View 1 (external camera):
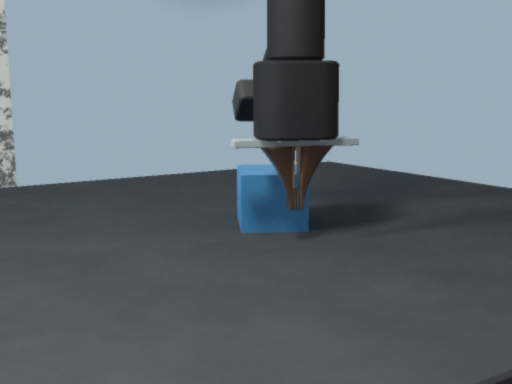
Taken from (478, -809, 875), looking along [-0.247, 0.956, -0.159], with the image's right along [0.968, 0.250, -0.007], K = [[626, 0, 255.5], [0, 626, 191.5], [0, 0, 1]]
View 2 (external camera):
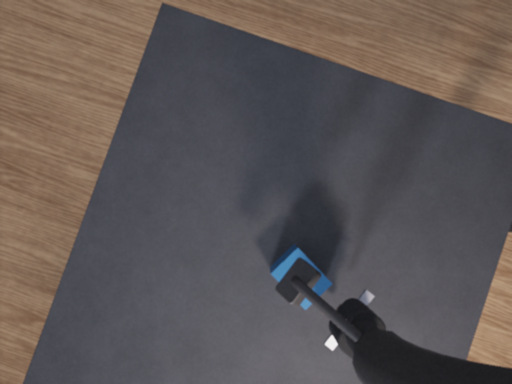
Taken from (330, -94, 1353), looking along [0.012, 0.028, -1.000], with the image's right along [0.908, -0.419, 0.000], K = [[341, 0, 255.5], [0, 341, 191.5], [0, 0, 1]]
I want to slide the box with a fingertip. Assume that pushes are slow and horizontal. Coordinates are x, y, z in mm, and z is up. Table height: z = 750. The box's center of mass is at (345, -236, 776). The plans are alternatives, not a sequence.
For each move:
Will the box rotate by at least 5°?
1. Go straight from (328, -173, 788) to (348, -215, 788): Yes.
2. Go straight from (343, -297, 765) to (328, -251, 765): Yes.
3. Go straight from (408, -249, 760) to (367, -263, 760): Yes.
